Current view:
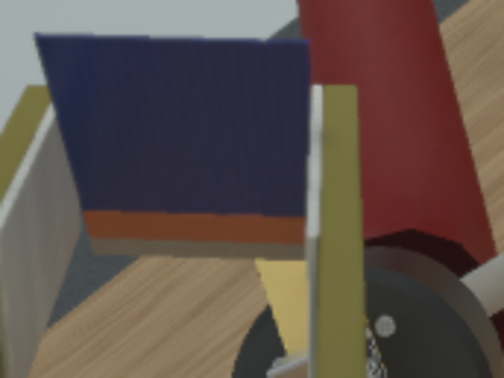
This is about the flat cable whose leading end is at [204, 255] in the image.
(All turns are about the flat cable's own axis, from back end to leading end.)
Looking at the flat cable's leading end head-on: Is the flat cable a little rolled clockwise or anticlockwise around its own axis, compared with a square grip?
anticlockwise
